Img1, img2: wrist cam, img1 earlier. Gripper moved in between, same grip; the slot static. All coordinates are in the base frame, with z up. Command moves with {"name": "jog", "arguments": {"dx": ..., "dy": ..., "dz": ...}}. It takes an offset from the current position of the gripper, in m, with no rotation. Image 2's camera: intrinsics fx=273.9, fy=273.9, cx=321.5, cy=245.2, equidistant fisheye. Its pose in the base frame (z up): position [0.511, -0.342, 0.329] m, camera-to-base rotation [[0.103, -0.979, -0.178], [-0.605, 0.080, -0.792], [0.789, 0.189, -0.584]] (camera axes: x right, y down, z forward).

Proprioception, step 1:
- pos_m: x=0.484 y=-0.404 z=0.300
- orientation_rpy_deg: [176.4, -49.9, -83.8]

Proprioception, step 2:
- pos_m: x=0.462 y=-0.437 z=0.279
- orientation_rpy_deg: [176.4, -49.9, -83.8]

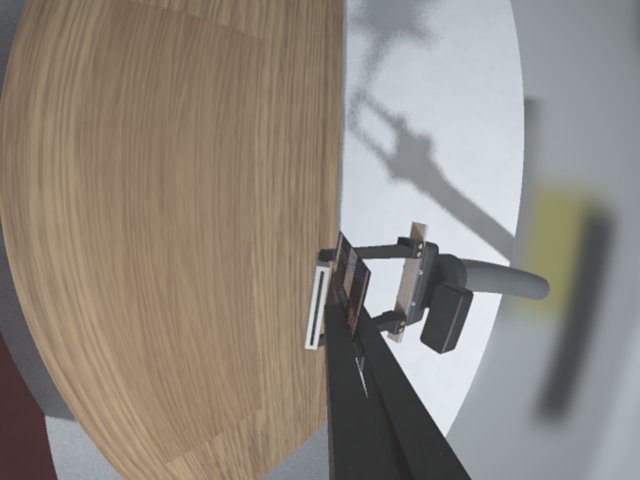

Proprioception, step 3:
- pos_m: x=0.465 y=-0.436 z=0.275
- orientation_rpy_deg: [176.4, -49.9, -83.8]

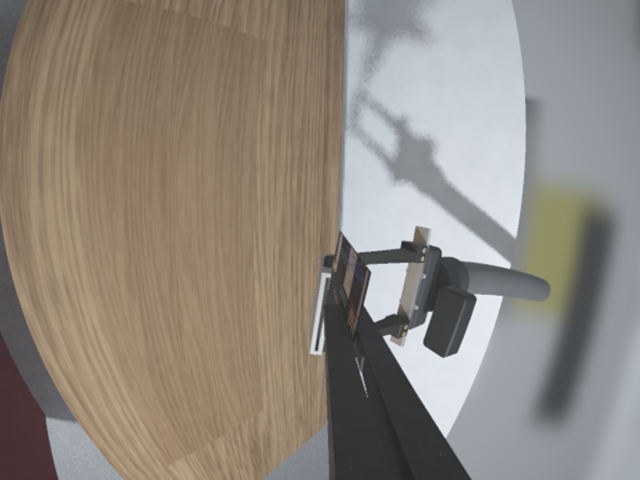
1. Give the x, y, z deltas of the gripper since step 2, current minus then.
x=0.003 y=0.001 z=-0.004

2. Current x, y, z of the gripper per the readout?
x=0.465 y=-0.436 z=0.275

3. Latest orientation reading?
[176.4, -49.9, -83.8]
